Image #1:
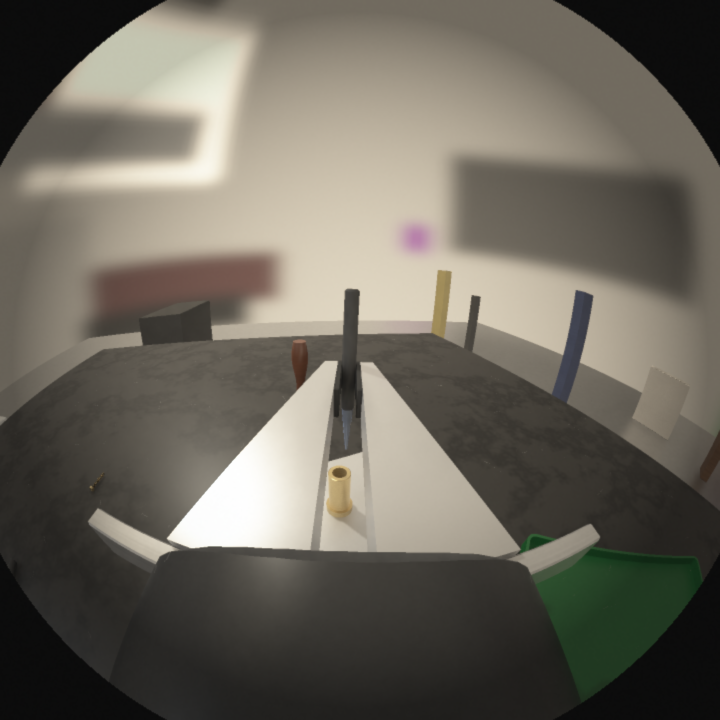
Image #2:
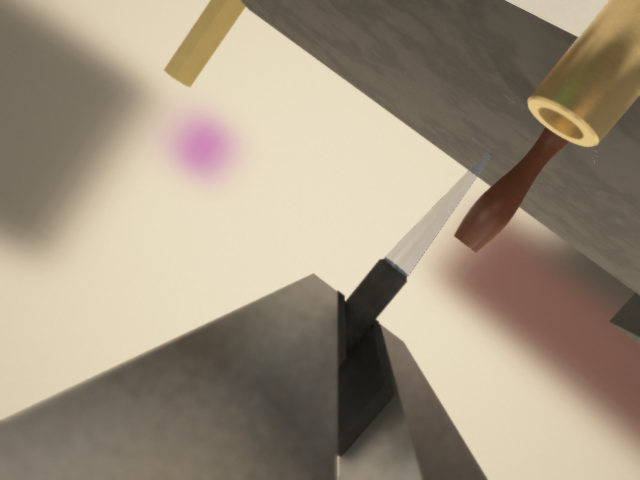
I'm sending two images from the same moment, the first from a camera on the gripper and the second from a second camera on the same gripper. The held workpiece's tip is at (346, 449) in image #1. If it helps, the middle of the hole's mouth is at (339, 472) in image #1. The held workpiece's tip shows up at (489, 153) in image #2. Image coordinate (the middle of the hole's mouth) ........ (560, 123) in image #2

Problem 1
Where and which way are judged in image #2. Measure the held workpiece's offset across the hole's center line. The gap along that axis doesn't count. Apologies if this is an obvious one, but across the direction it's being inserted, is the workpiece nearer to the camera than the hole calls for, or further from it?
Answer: further
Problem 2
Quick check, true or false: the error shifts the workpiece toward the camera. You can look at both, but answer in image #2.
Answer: False
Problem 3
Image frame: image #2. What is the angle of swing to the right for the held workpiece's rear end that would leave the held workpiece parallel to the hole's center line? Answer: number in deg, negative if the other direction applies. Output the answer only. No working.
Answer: 0
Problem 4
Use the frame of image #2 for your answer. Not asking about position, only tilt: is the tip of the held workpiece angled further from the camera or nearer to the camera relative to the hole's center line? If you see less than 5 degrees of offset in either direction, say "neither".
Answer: neither
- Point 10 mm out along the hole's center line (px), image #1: (339, 461)
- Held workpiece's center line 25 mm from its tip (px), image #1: (347, 416)
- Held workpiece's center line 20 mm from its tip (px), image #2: (427, 229)
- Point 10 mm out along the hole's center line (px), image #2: (522, 168)
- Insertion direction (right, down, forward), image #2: [0.61, -0.78, -0.15]
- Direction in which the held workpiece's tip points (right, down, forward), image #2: [0.61, -0.78, -0.16]
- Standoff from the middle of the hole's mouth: 9.3 mm
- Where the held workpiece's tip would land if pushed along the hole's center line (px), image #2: (519, 116)
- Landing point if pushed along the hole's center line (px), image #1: (345, 459)
